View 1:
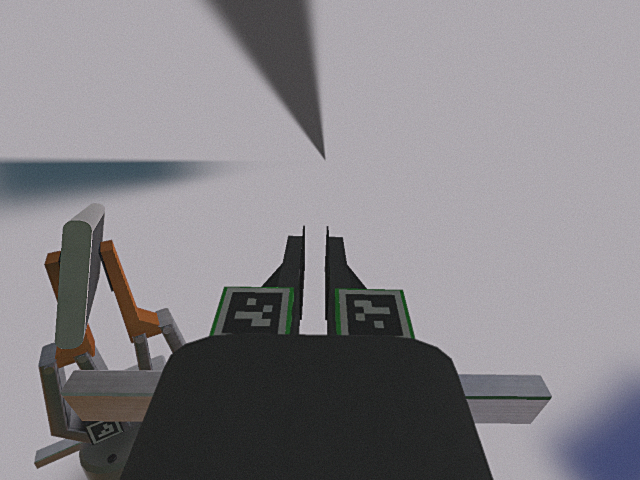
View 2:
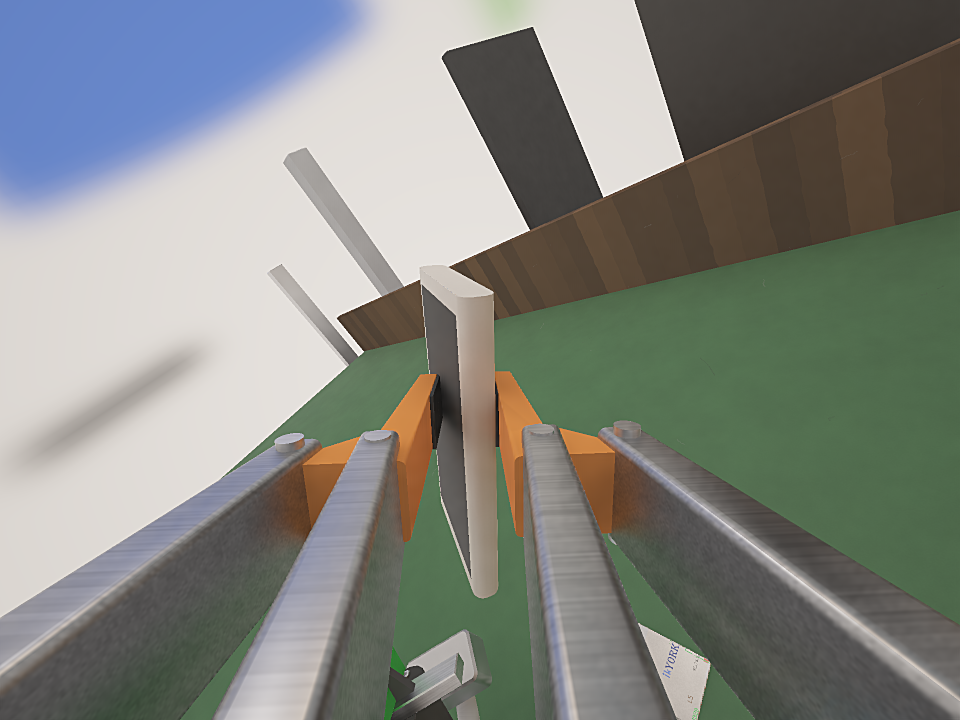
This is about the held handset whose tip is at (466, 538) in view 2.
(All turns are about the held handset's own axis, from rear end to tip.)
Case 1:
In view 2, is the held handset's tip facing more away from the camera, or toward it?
away

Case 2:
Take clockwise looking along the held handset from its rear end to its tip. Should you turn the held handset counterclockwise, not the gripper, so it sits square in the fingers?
no

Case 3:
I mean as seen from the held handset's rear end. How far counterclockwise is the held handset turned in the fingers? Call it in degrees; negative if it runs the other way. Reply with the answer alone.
18
